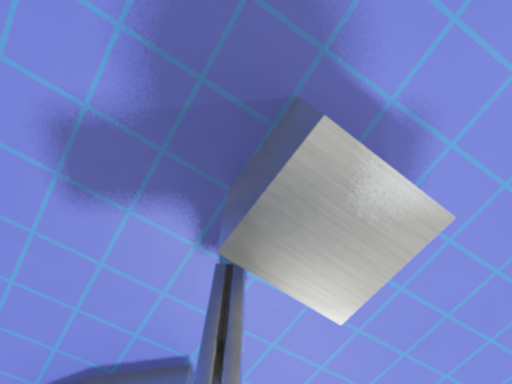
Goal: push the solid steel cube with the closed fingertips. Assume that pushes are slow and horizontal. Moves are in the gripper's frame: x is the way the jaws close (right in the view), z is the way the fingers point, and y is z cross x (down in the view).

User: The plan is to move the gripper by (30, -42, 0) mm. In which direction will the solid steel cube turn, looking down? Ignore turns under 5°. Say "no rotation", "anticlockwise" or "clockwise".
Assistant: no rotation
